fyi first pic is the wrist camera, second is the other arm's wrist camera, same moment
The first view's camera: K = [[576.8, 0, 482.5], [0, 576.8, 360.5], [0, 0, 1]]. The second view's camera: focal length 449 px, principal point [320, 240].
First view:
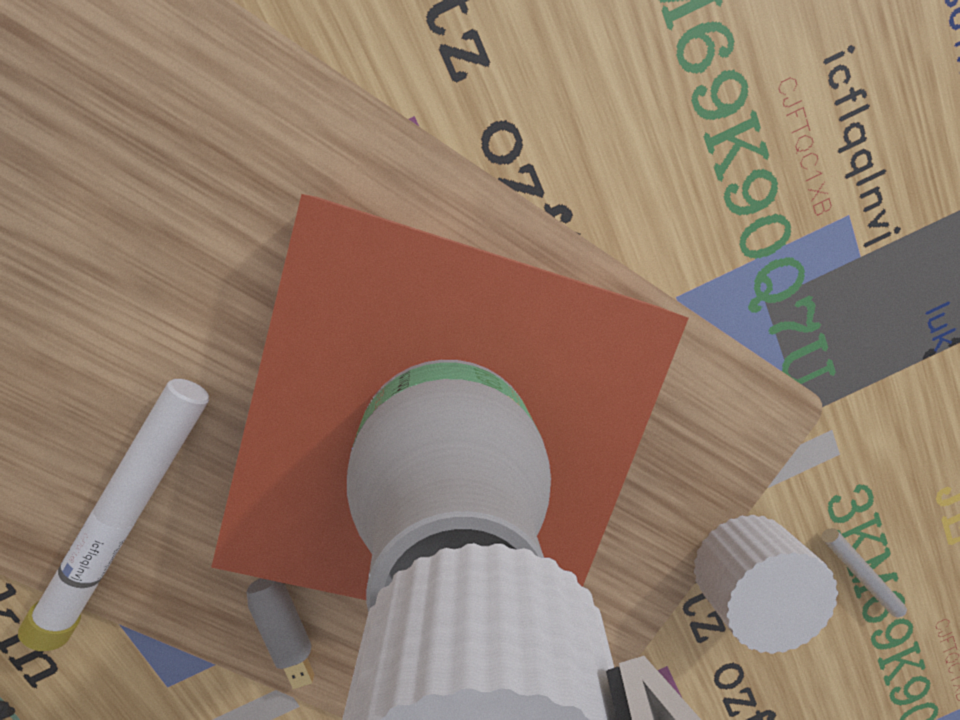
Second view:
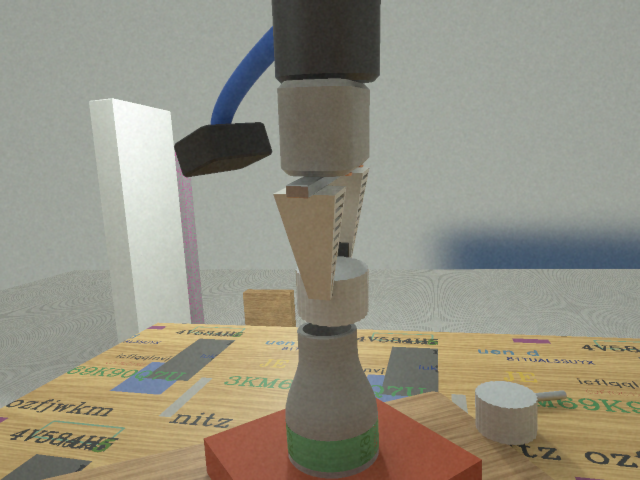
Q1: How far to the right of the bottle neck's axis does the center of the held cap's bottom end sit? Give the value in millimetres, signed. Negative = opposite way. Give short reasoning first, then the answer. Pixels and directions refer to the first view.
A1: Leading end at [484, 641], bottle neck at [459, 597]
Gap along the axis ≈ 10.4 mm
Pushed straight on, it lands at [479, 605]
Its miss has a component of 18.5 px right
Scale that way ≈ 4.96 px/mm
Offset = 18.5 / 4.96 = 3.7 mm
Final answer: +3.7
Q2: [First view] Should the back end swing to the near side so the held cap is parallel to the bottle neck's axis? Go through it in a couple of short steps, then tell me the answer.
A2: If it were straight, the held cap would be seen about 40° from end-on
It's seen about 46° from end-on
Its back end leans 46 - 40 = 6° to the far side, so its leading end points to the near side
Final answer: Yes
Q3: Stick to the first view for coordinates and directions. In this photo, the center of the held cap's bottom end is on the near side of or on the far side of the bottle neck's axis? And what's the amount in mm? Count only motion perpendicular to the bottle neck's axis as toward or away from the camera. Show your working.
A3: The first view: leading end at [484, 641], bottle neck at [459, 597]
The second view: leading end at [332, 310], bottle neck at [326, 327]
Let g be the gap along the axis, d the offset away from the first view's camera, and s the offset to the right in the first view
s ≈ 3.7 mm
In the first view it looks 8.1 mm out along the axis: 0.59 g + 0.81 d - 0.02 s = 8.1
In the second view it looks 10.3 mm out along the axis: 0.95 g - 0.18 d + 0.27 s = 10.3
Solving: g = 10.3 mm, d = 2.6 mm
Final answer: Far side, 2.6 mm
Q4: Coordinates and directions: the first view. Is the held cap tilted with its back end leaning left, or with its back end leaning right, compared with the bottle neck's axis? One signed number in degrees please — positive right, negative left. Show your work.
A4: Leading end at [484, 641]
10 mm back along its center line: [484, 689]
If it were straight, that would be at [490, 683]
The difference has a component of 6.1 px left
At about 5.93 px/mm, that's 6.1 / 5.93 = 1.0 mm
Its back end leans asin(1.0 / 10) = 6° that way, so its leading end points right
Final answer: -6
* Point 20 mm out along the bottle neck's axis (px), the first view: [466, 672]
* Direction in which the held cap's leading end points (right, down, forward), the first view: [0.00, -0.35, 0.94]
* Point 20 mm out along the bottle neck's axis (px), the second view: [325, 296]
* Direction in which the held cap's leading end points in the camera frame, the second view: [0.02, 0.96, 0.28]
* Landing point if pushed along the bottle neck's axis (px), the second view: [333, 326]
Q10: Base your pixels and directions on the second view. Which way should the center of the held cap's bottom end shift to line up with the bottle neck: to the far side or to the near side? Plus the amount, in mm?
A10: Near side, 1.7 mm
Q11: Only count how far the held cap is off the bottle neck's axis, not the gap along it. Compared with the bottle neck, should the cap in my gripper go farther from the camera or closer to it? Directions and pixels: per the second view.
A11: It should go closer to the camera.
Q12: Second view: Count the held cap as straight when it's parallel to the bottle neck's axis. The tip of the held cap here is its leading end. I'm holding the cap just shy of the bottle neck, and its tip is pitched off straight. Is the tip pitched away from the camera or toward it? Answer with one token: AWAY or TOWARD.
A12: AWAY
